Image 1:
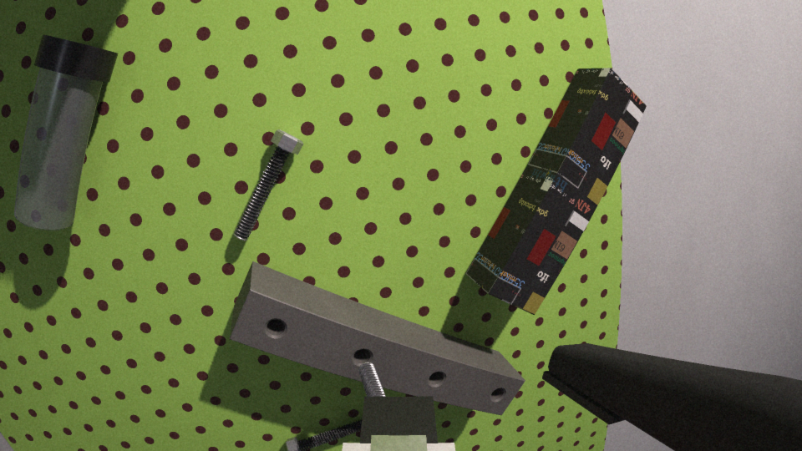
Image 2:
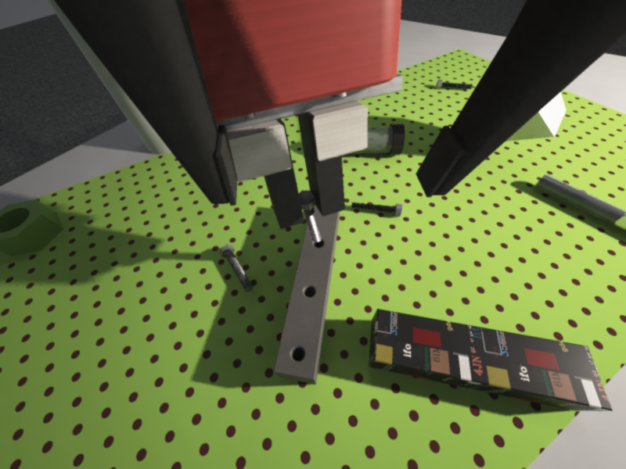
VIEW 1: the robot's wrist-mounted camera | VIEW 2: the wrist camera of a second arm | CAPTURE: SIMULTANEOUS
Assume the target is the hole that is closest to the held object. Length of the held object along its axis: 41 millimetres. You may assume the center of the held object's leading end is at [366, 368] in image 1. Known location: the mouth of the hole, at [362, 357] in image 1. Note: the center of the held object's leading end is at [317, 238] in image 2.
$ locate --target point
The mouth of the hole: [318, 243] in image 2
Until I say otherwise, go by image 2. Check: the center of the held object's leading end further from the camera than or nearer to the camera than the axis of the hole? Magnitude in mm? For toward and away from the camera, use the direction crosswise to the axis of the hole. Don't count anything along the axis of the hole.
0.4 mm nearer

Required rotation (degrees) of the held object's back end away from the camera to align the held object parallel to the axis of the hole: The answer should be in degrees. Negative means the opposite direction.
2

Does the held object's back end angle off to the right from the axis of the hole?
No
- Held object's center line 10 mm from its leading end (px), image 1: [373, 387]
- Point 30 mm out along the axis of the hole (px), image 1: [383, 409]
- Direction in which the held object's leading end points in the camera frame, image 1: [-0.28, -0.39, 0.88]
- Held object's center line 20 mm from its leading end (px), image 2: [311, 220]
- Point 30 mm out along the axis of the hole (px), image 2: [316, 213]
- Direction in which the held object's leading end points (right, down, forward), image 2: [0.16, 0.53, 0.83]
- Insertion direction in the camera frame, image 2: [0.05, 0.57, 0.82]
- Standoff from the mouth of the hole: 5.8 mm
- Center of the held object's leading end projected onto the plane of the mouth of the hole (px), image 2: [317, 243]
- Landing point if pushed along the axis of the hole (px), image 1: [363, 359]

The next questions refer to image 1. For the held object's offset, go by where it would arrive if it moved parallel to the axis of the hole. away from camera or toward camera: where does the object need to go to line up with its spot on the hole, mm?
toward camera, 0.8 mm

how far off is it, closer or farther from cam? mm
farther, 0.8 mm
